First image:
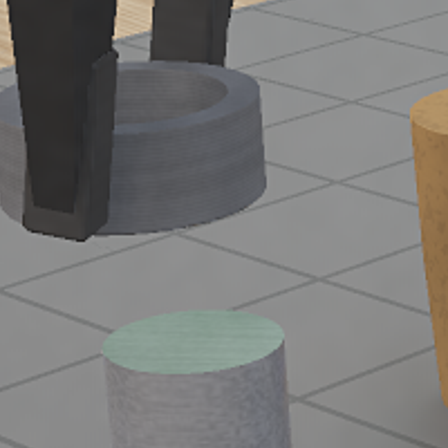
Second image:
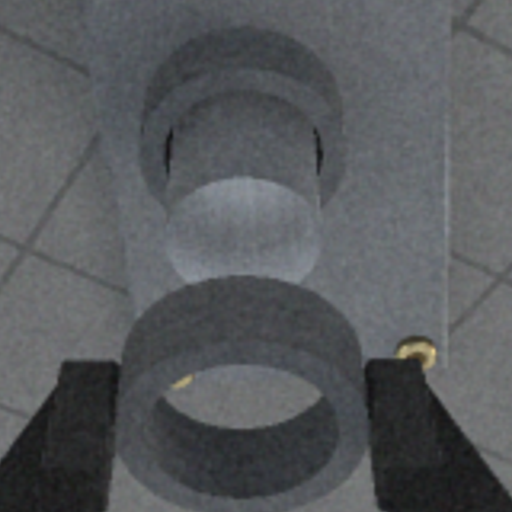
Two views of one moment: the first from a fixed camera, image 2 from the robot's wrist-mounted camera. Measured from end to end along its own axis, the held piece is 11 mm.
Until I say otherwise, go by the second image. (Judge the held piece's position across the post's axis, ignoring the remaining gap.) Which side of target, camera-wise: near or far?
Far.
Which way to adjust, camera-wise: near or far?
Near.
